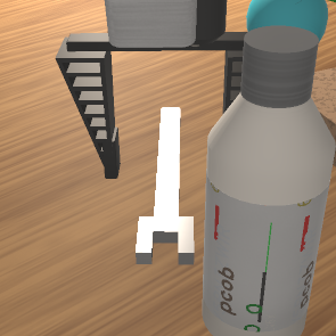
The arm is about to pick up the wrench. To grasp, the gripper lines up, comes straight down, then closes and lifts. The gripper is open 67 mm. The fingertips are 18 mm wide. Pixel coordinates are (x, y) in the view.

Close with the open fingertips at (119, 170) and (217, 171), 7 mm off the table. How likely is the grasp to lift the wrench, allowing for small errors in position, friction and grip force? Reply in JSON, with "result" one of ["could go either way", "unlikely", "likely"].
{"result": "could go either way"}
